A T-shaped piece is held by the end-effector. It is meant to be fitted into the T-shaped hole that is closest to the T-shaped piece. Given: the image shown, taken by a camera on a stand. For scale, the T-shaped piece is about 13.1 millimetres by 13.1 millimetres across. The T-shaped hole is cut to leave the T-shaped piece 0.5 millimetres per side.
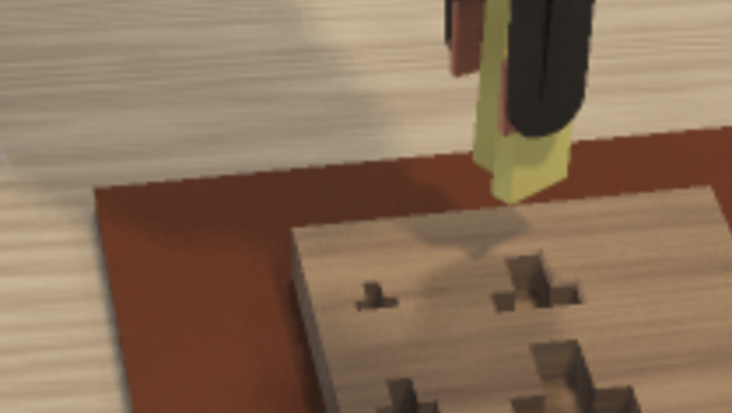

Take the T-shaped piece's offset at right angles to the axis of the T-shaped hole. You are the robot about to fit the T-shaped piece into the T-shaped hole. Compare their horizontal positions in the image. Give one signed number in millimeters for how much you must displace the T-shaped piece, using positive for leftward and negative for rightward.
-4.4 mm

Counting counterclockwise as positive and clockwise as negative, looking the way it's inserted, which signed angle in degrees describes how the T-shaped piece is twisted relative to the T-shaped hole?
32°

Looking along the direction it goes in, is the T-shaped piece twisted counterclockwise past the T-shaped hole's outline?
Yes.

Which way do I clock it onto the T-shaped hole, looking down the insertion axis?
Clockwise

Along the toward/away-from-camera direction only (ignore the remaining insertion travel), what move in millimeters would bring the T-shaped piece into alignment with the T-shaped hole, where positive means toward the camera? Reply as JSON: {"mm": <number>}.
{"mm": 8.0}

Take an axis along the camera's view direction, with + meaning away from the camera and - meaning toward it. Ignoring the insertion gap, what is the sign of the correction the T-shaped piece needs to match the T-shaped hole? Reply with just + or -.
-

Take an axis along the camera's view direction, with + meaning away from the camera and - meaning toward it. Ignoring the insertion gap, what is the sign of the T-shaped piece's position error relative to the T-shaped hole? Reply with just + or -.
+
